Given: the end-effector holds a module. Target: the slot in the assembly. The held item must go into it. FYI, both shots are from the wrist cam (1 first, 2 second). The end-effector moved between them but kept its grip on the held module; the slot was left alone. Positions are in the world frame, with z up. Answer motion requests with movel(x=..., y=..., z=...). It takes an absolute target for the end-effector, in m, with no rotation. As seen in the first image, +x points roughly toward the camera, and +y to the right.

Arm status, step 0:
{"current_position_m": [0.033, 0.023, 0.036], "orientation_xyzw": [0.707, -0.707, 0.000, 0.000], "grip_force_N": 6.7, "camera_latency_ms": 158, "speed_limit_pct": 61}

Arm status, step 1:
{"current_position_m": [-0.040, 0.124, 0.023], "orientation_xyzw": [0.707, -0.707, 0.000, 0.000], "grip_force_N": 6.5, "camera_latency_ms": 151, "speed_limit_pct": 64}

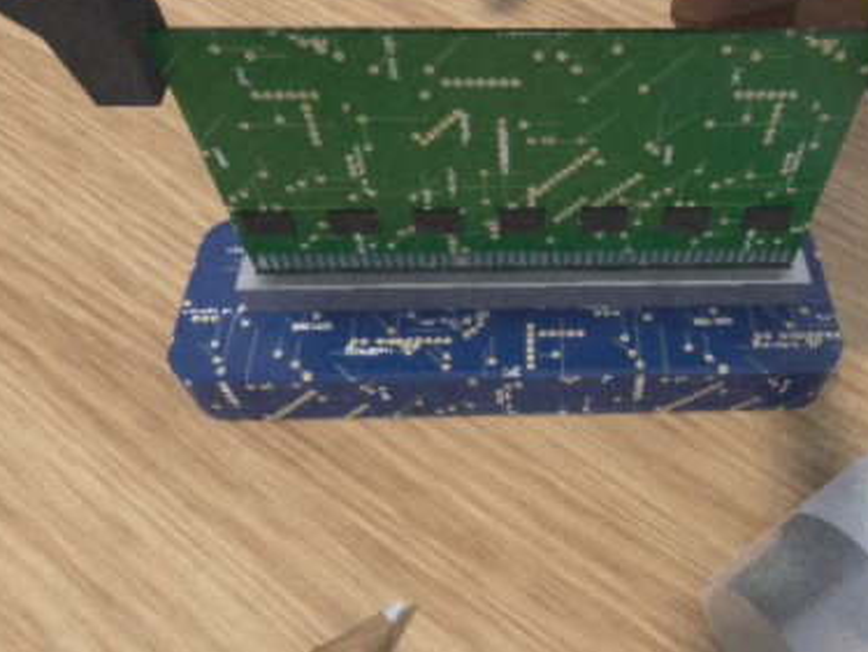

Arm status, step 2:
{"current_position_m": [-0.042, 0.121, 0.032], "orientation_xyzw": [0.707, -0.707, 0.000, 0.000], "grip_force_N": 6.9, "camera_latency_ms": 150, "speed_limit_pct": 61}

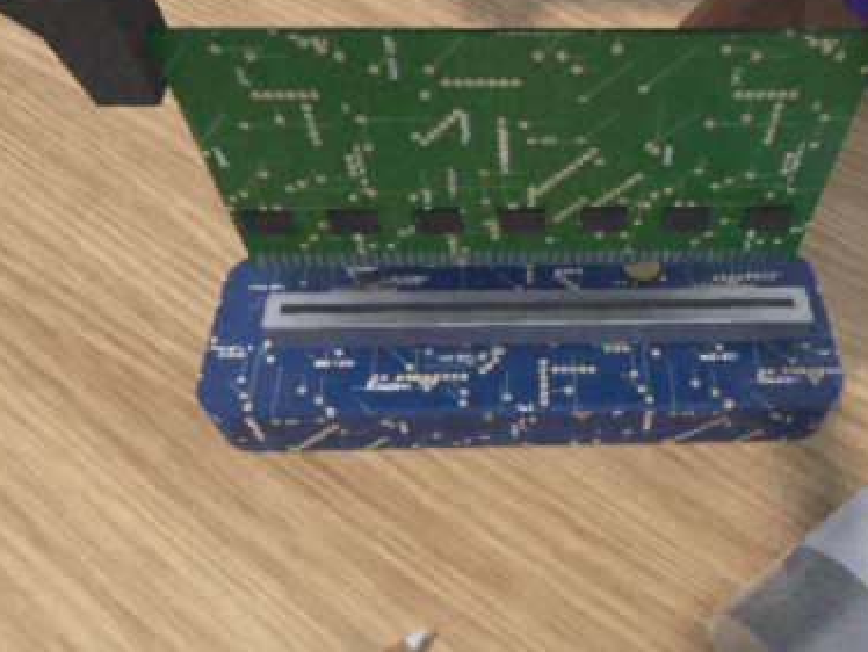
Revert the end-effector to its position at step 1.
movel(x=-0.040, y=0.124, z=0.023)
